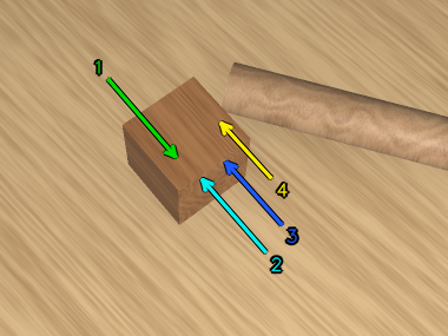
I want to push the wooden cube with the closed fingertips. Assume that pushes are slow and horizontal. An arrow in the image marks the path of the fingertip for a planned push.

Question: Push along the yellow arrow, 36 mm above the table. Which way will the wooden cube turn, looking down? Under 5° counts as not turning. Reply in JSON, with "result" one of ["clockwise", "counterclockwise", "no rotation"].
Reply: {"result": "counterclockwise"}
